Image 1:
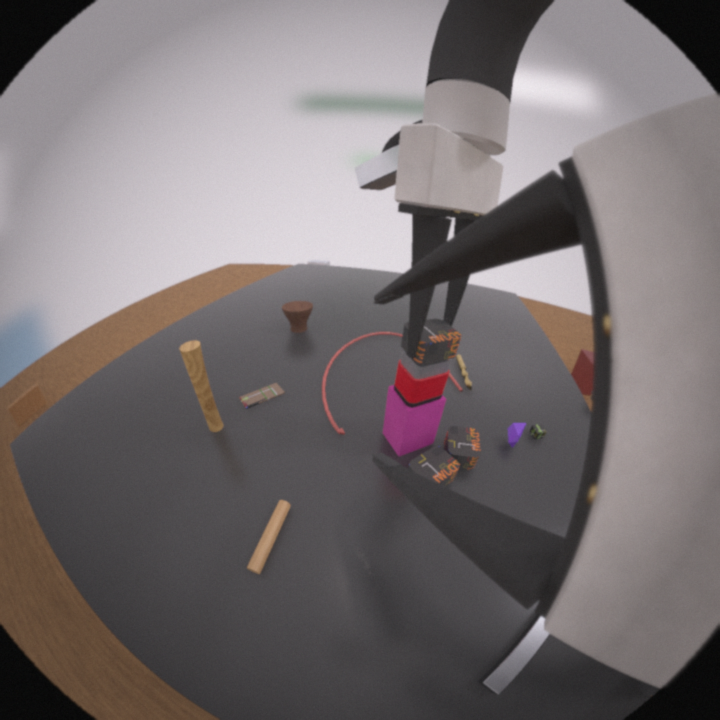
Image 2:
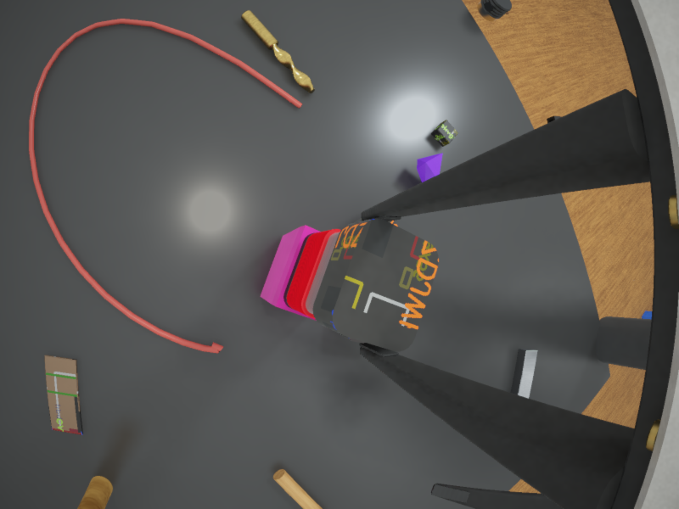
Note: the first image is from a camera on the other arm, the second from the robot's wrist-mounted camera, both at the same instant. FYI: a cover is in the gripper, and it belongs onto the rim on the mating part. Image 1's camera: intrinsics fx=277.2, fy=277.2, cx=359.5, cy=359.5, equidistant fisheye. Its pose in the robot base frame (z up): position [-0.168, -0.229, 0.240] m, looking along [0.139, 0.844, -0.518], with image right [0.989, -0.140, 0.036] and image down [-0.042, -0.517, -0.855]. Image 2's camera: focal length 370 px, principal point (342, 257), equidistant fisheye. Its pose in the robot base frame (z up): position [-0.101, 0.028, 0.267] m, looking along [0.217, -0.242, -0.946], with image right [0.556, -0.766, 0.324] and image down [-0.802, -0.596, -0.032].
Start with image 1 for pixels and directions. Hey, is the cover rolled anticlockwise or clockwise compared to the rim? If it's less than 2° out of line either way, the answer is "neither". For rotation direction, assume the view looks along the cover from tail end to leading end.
neither
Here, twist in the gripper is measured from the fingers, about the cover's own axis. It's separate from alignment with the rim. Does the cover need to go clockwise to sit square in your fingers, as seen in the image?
No
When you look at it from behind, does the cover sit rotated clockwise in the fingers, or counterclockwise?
clockwise
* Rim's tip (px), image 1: (427, 354)
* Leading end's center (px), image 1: (428, 350)
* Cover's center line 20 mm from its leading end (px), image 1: (432, 331)
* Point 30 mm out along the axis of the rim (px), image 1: (433, 325)
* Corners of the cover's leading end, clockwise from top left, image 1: (397, 343), (435, 337), (458, 357), (419, 366)
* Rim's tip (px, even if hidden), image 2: (359, 283)
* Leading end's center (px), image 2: (364, 283)
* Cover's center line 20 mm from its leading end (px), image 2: (387, 286)
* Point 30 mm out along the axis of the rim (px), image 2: (395, 287)
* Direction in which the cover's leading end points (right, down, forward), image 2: [-0.39, 0.01, 0.92]
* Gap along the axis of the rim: 4 mm
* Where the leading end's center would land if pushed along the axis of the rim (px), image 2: (359, 283)
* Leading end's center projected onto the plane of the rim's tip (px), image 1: (427, 354)
